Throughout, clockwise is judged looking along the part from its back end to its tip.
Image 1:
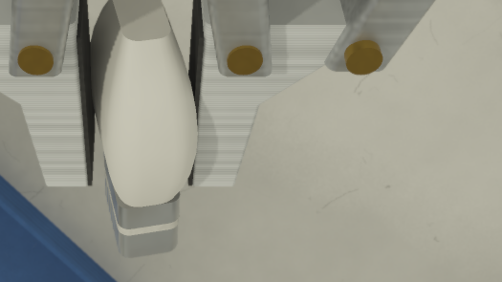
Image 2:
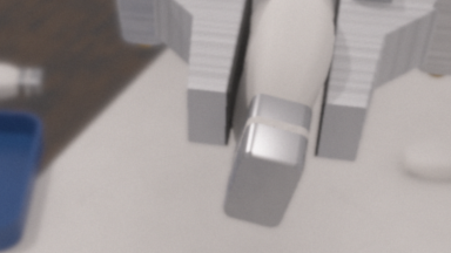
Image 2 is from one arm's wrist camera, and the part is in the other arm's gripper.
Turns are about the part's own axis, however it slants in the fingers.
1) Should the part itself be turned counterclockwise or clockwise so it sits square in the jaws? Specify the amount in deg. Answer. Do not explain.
11 degrees clockwise
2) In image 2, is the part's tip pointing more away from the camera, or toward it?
Toward
